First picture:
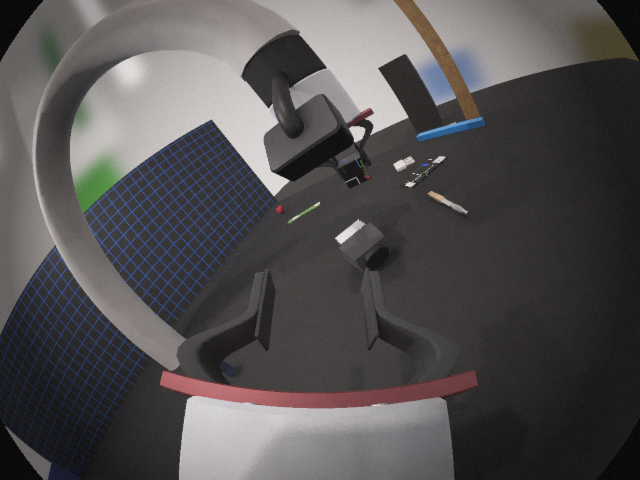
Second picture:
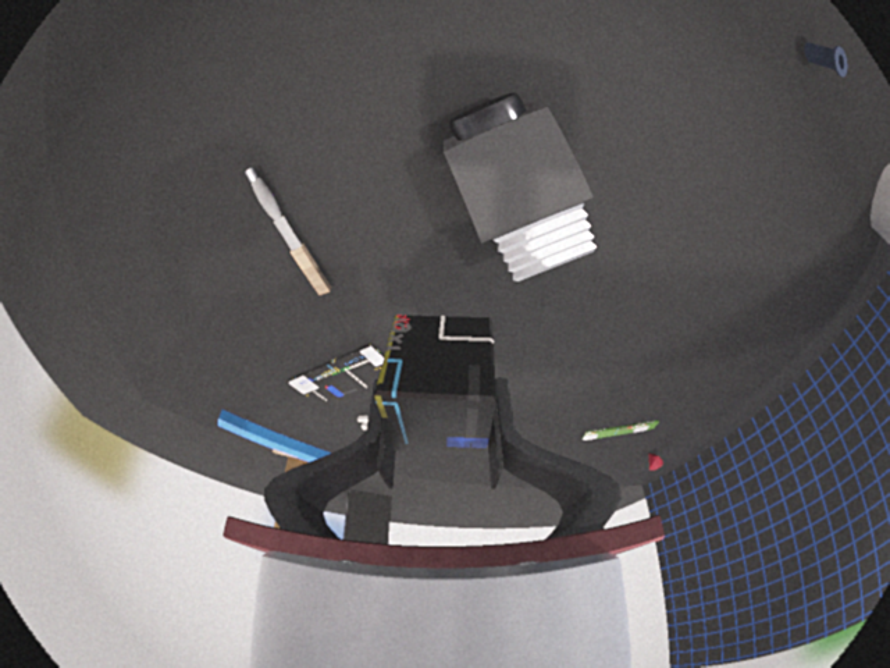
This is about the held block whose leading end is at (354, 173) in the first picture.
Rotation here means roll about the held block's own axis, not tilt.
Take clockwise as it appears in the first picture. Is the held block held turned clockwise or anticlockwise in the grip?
clockwise
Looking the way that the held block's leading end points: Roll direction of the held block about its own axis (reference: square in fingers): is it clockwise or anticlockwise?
anticlockwise
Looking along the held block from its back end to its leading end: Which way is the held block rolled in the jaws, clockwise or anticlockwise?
anticlockwise
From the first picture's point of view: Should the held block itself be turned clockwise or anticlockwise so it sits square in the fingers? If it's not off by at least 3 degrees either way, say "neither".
anticlockwise
